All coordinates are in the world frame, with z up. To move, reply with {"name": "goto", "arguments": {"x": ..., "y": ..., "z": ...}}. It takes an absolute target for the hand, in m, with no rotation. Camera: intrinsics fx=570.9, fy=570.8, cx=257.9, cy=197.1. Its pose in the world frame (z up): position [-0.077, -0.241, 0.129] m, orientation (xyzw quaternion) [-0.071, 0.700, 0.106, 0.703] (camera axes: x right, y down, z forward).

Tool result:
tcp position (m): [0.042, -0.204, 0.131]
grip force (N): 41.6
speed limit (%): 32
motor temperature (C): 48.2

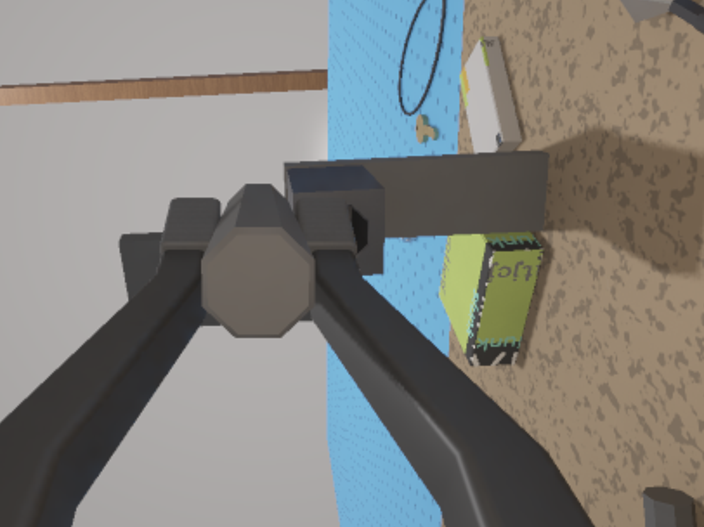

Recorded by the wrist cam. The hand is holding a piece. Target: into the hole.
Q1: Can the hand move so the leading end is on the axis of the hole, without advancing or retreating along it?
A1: {"name": "goto", "arguments": {"x": 0.042, "y": -0.188, "z": 0.106}}
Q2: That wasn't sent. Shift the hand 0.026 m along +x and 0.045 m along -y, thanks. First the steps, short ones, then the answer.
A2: Now at [0.042, -0.204, 0.131]
Move by [0.026, -0.045, 0.000]
x: 0.042 + 0.026 = 0.068
y: -0.204 - 0.045 = -0.249
z: 0.131 + 0.000 = 0.131
Final answer: {"name": "goto", "arguments": {"x": 0.068, "y": -0.249, "z": 0.131}}
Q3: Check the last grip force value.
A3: 41.6 N
